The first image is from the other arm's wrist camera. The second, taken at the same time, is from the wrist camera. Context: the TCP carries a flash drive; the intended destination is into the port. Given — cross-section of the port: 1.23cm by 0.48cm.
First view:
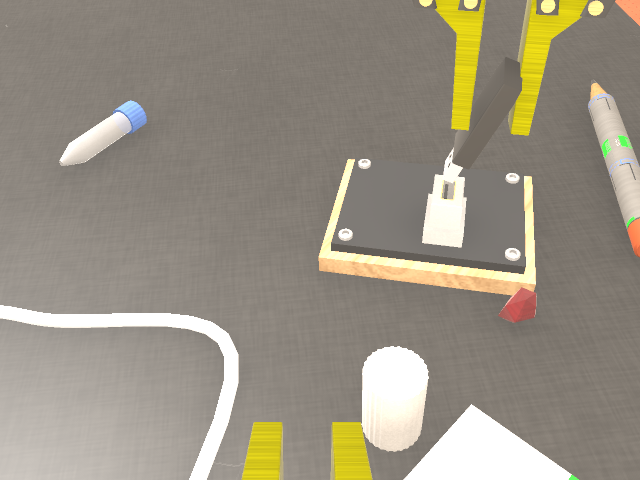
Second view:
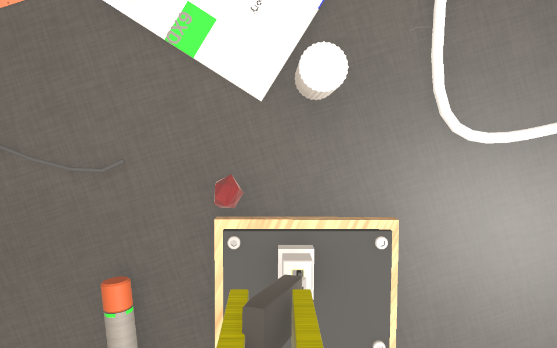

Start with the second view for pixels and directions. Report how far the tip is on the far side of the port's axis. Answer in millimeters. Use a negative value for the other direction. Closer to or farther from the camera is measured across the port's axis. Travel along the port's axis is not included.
0.2
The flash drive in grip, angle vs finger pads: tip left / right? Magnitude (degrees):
right, 20°
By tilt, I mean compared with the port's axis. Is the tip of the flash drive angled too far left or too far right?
Too far right
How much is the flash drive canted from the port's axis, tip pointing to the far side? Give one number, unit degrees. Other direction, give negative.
9
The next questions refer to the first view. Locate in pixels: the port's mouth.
(448, 189)
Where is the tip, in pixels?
(448, 172)
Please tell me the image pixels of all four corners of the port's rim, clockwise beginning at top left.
(443, 180), (455, 181), (453, 199), (441, 198)
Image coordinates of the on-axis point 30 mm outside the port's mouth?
(456, 130)
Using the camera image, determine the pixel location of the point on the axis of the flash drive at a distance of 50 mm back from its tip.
(510, 77)
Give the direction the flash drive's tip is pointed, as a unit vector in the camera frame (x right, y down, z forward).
[-0.29, 0.59, 0.76]
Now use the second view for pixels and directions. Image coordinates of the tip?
(301, 291)
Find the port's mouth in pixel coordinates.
(297, 283)
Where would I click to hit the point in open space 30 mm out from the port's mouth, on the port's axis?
(303, 311)
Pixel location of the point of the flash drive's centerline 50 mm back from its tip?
(255, 334)
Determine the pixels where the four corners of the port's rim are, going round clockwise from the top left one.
(292, 269), (303, 269), (303, 297), (292, 297)
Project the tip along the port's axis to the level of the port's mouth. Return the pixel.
(299, 283)
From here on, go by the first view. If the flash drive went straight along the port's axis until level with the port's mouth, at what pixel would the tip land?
(446, 189)
